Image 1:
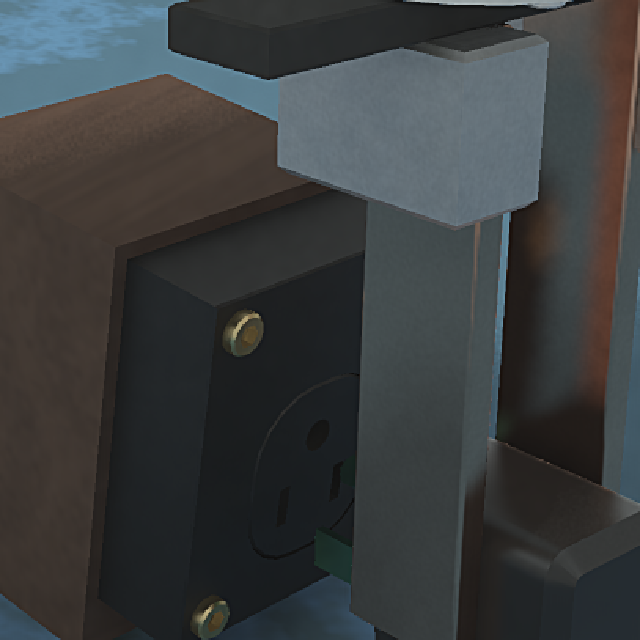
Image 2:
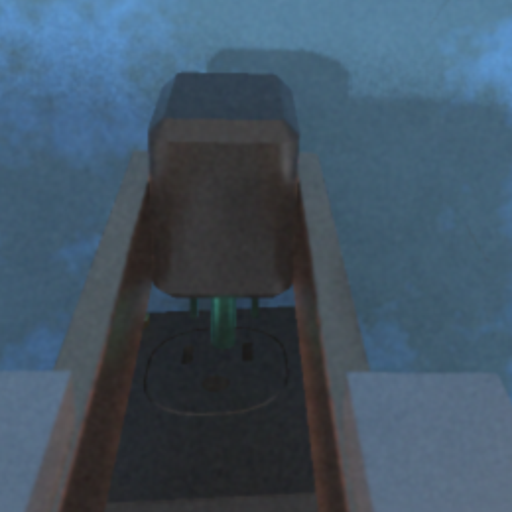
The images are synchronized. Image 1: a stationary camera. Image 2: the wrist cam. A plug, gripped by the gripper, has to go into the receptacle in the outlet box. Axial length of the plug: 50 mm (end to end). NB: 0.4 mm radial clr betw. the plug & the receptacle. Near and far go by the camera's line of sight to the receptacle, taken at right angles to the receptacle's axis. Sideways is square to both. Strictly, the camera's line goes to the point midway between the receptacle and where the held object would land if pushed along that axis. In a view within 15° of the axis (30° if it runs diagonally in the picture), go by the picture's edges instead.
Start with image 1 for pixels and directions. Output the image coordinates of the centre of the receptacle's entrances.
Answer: [313, 466]
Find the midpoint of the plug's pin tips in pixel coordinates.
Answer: [347, 502]
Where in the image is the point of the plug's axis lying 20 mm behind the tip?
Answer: [446, 553]
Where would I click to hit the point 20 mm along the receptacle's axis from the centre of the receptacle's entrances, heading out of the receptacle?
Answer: [412, 525]
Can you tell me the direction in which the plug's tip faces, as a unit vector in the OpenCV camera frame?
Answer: [-0.60, -0.24, 0.76]
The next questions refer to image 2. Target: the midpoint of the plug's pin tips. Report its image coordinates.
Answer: [224, 325]
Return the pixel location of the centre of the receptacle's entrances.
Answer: [216, 366]
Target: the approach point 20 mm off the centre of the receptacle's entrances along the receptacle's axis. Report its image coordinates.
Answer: [211, 278]
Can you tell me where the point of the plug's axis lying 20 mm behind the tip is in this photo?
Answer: [224, 239]
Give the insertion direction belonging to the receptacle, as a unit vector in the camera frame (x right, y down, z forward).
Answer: [0.03, 0.96, 0.28]
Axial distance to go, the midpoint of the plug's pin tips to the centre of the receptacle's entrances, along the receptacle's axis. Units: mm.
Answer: 9 mm
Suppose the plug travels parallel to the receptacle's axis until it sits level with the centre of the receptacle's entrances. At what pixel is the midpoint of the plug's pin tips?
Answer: [226, 363]
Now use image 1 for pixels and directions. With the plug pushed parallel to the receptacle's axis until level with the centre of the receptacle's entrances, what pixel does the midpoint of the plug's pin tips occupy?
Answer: [304, 477]
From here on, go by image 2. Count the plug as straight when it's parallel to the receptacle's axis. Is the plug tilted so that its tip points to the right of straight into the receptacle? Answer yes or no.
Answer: no
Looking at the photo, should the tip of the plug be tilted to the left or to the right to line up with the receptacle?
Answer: To the right.
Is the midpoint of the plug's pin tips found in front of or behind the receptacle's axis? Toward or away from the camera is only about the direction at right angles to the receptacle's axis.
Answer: behind
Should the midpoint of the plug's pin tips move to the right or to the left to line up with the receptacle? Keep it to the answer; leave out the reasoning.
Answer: left
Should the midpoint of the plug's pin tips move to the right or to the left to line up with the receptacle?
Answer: left
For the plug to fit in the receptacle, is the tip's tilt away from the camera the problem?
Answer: Yes
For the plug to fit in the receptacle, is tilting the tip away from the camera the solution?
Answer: No
